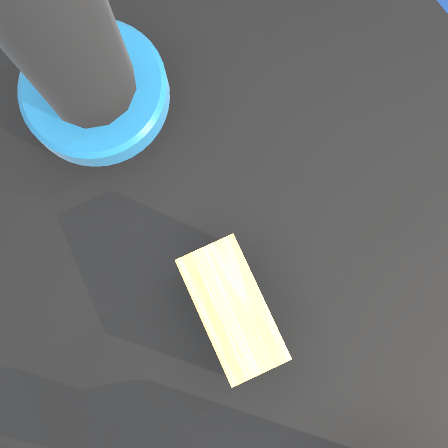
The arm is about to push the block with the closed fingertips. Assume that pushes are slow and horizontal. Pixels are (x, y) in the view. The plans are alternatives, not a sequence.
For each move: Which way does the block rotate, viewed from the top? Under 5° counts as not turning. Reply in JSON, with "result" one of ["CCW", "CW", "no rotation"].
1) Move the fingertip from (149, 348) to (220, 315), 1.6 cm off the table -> {"result": "no rotation"}
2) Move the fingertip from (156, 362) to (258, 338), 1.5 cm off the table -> {"result": "CCW"}
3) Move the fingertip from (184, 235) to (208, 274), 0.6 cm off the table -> {"result": "no rotation"}
